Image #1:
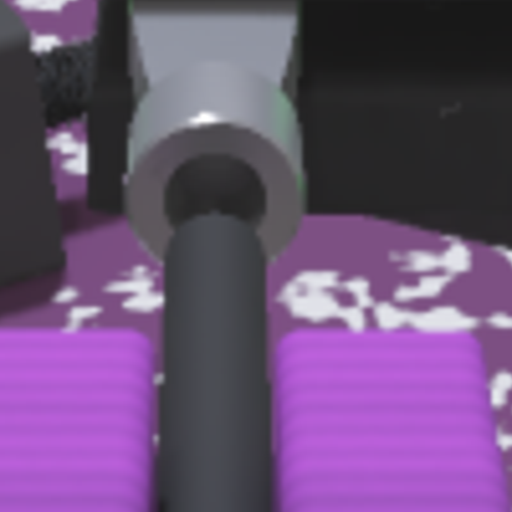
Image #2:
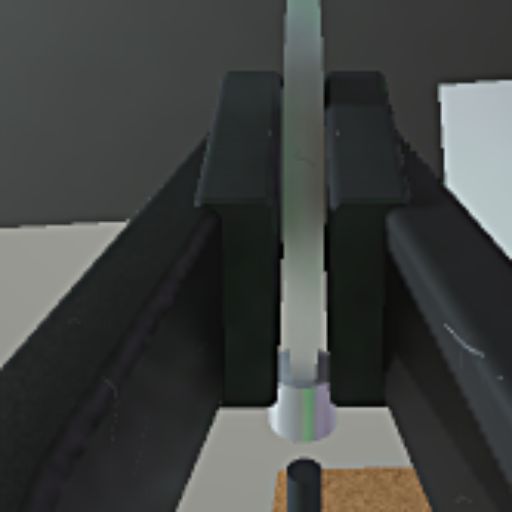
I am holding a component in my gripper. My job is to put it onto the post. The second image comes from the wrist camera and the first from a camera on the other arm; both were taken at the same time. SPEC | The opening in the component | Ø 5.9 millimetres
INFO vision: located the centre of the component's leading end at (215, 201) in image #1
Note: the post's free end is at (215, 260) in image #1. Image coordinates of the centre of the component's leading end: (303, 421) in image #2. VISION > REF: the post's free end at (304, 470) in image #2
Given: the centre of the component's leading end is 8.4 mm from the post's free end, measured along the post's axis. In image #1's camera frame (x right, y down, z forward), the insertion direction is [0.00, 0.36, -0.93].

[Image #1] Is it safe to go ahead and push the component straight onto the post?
Yes. It's lined up and straight, so slide it straight on.
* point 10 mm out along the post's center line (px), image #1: (215, 191)
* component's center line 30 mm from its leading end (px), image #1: (215, 26)
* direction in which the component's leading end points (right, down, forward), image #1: [0.00, 0.36, -0.93]
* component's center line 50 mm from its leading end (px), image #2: (303, 105)
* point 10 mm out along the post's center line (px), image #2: (304, 412)
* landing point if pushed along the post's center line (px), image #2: (304, 470)
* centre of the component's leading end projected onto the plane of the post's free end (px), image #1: (215, 260)
